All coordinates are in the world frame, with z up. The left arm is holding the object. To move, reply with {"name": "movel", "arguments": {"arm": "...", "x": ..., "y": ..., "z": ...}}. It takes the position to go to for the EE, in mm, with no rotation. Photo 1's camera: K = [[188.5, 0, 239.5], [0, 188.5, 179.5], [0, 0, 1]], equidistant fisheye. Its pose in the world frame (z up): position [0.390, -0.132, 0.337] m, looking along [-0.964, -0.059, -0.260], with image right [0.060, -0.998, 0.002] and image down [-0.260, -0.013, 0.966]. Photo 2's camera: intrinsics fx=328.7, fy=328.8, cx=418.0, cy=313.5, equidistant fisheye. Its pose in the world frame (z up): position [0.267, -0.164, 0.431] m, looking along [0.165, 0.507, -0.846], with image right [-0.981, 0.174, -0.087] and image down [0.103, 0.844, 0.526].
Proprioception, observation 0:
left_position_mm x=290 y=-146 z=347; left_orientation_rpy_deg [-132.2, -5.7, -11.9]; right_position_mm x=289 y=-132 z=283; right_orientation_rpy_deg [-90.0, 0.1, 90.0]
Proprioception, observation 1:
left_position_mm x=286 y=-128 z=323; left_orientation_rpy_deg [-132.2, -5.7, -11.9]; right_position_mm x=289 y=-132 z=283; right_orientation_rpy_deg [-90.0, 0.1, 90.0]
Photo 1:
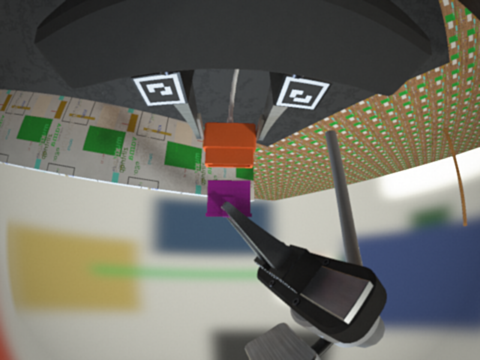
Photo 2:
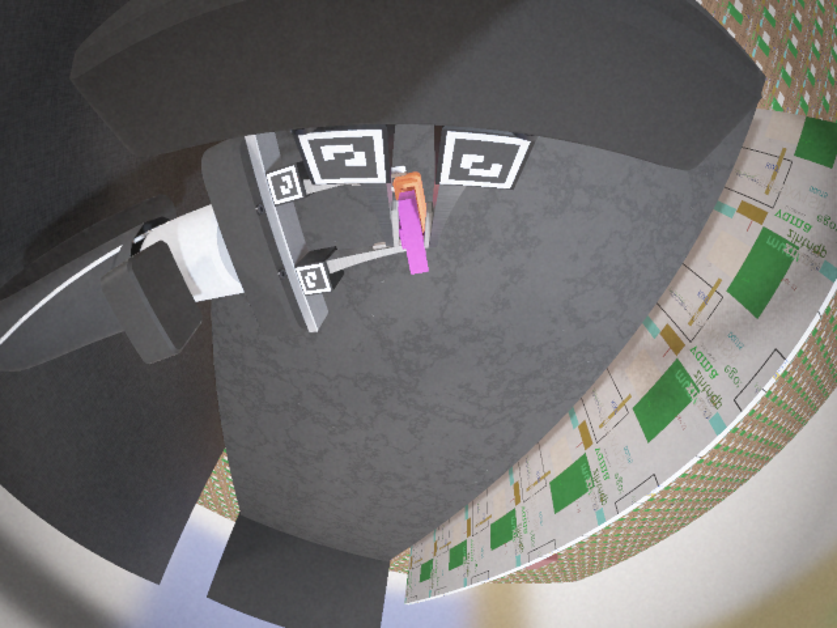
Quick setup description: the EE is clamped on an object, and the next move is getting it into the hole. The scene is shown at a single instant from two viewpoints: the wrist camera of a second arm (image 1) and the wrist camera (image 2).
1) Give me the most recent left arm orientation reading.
[-132.2, -5.7, -11.9]

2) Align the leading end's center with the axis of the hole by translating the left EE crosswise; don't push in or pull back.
{"name": "movel", "arguments": {"arm": "left", "x": 286, "y": -128, "z": 323}}
